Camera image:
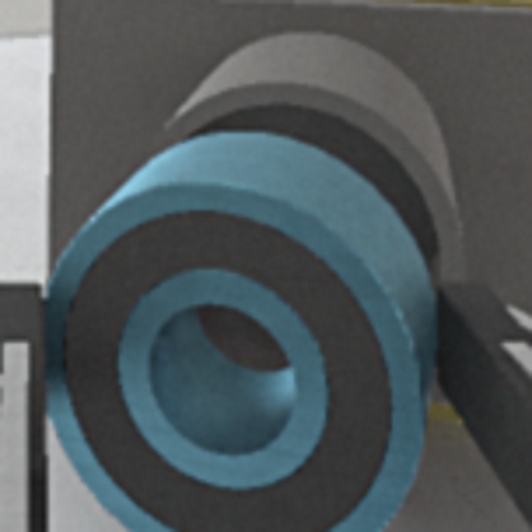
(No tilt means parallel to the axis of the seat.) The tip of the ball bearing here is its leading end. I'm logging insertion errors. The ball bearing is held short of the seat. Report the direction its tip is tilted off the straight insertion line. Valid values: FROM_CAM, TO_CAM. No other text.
TO_CAM
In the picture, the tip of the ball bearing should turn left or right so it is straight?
left
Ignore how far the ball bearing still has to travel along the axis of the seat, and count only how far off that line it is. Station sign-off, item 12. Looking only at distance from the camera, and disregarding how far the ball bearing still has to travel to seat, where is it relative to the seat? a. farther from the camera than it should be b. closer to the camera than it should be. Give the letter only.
b
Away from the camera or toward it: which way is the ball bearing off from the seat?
toward
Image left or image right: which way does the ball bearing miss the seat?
Image left
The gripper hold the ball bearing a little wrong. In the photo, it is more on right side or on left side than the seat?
Left side
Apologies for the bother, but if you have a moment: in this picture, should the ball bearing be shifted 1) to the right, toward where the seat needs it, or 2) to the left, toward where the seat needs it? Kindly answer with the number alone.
1
